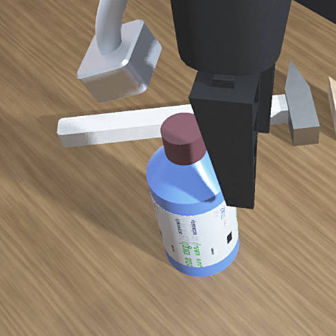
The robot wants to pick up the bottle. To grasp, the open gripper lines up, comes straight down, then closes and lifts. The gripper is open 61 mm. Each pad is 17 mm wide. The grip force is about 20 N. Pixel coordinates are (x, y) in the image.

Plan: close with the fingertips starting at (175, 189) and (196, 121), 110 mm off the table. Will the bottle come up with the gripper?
Yes
